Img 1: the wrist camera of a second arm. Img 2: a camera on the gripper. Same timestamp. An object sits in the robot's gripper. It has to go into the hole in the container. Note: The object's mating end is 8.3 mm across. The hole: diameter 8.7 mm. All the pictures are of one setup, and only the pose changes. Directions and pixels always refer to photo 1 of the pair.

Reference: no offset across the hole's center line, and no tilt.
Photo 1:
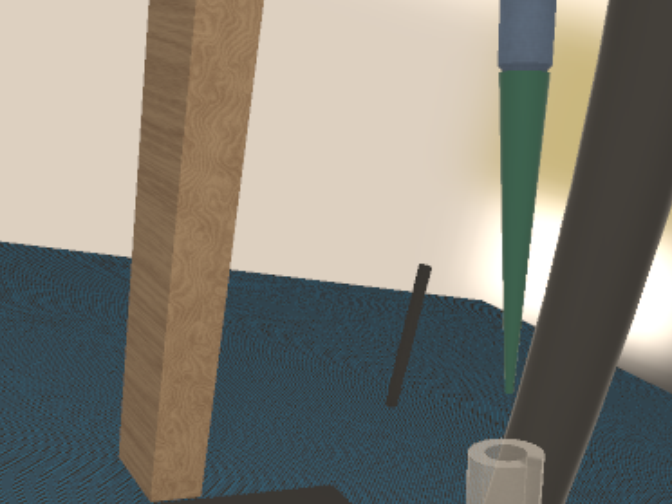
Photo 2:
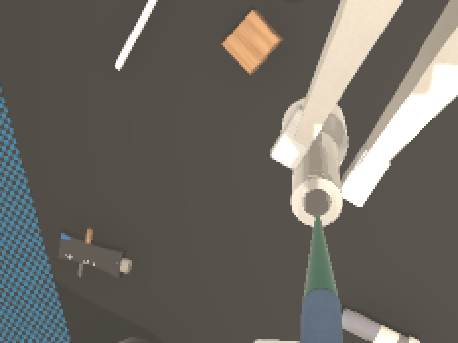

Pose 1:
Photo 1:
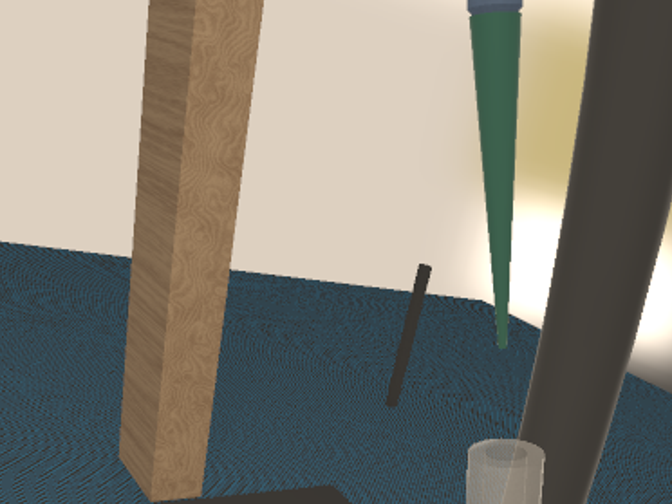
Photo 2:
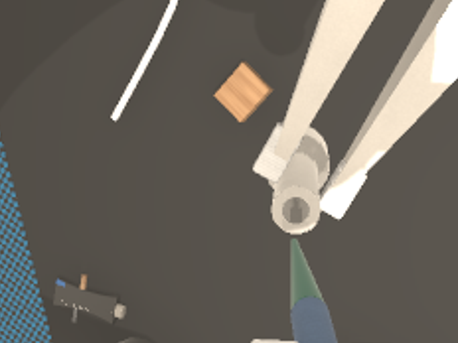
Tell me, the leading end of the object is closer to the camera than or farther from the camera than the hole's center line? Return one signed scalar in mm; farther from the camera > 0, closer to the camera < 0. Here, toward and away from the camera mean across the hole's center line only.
3.2
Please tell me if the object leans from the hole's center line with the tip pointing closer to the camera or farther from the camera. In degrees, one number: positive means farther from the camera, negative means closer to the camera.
2
